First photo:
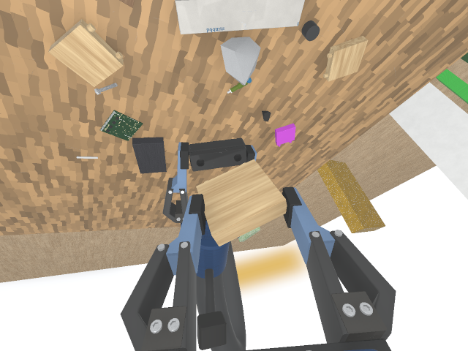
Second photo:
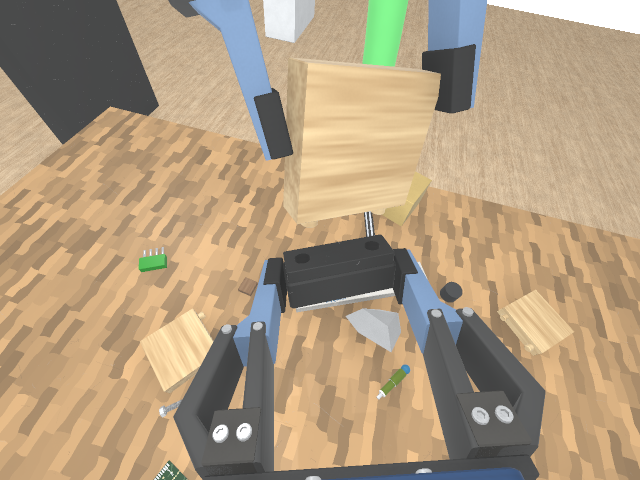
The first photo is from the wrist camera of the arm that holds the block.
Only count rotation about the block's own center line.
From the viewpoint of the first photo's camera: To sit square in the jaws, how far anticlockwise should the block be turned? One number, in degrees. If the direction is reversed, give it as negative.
-14.0
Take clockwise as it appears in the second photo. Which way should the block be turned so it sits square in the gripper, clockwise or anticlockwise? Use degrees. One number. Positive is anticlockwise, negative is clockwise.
-14.0
